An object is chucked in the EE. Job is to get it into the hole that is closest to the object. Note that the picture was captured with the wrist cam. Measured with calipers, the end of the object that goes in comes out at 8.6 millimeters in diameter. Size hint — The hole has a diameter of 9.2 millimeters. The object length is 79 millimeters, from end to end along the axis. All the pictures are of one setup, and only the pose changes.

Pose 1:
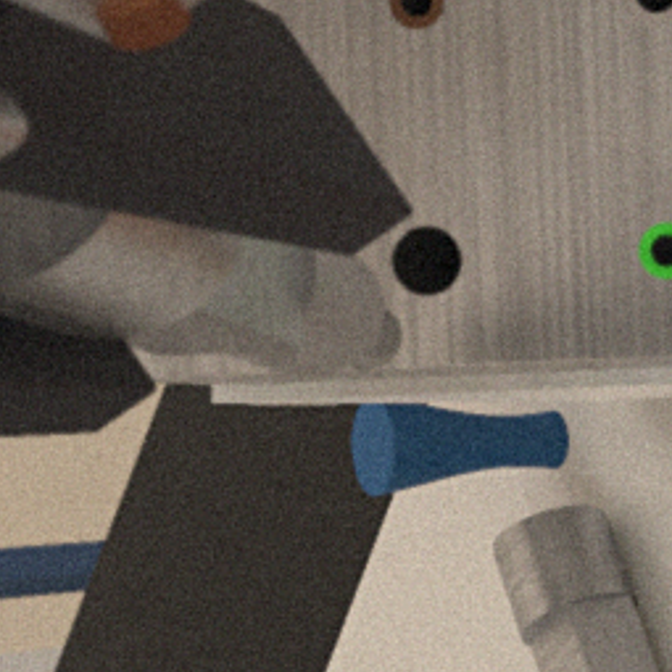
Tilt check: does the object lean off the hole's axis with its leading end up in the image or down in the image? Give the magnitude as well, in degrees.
down, 8.6°

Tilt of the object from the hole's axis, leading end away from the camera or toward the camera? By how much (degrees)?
away, 9.3°

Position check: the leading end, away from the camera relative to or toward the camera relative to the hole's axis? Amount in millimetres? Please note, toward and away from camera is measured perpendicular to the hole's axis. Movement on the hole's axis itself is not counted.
toward, 2 mm

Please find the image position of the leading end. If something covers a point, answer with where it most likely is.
(367, 337)

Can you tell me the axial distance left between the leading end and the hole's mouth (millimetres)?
15 mm

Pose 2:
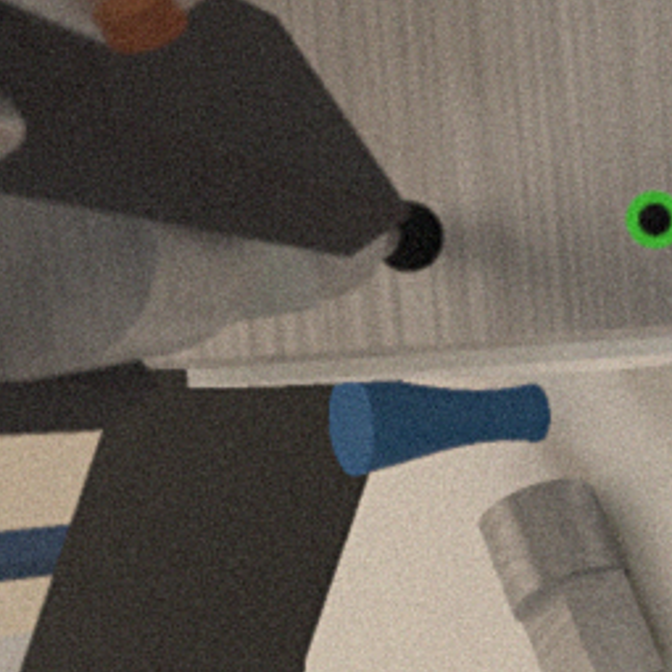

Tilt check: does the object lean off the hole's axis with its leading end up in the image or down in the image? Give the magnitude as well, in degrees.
up, 3.9°

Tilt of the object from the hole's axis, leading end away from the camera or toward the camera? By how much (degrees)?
away, 11.5°

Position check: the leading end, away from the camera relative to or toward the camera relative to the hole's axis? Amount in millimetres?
0 mm

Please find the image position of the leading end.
(364, 230)

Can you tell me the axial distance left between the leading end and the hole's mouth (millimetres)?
11 mm
